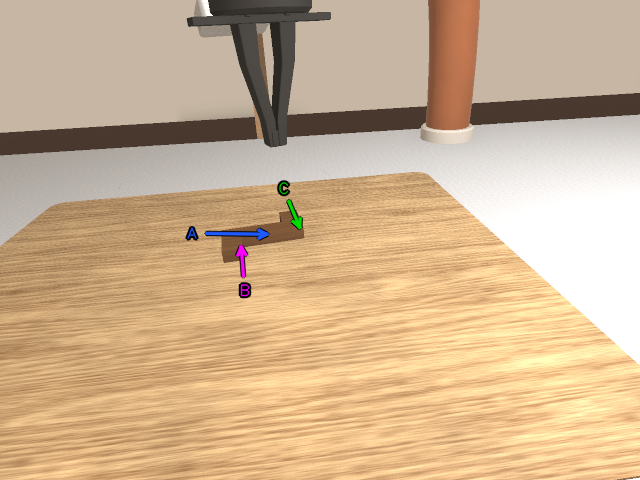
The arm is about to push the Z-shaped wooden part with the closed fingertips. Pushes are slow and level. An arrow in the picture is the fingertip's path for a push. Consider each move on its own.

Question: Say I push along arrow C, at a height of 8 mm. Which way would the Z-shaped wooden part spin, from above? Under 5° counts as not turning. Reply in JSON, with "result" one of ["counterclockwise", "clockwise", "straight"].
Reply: {"result": "clockwise"}

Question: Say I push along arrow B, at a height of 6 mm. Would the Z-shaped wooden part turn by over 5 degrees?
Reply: Yes
